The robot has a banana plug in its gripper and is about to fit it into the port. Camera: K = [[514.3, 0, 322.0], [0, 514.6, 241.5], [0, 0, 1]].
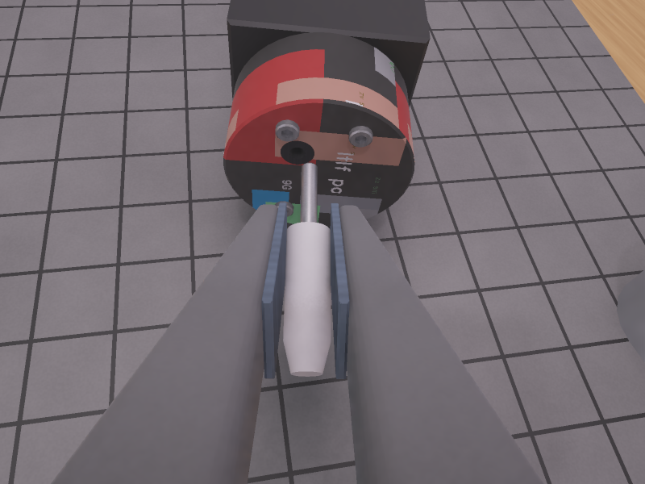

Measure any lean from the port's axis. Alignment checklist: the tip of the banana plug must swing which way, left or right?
right

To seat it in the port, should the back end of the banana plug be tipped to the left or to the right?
left

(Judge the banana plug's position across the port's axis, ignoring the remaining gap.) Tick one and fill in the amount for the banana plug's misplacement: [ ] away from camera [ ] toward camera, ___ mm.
Toward camera, 5 mm

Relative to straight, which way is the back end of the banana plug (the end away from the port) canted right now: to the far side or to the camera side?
Far side

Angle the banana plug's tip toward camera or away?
away

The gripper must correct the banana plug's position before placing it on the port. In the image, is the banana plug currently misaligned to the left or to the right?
To the right

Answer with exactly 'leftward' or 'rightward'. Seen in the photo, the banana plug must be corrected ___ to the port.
leftward
